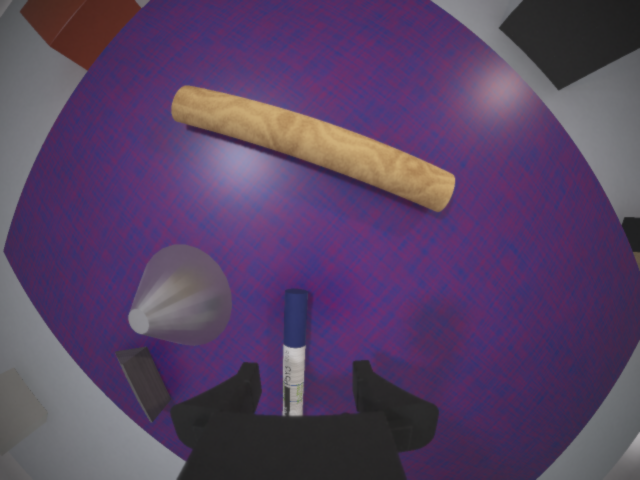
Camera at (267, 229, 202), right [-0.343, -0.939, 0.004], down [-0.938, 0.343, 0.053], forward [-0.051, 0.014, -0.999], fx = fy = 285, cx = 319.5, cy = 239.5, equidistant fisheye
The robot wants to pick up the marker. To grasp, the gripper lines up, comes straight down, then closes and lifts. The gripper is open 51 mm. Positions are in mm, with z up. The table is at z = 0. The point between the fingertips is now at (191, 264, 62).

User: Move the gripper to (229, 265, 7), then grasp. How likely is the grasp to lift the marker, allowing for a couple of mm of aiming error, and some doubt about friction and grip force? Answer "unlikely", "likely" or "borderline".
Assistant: likely
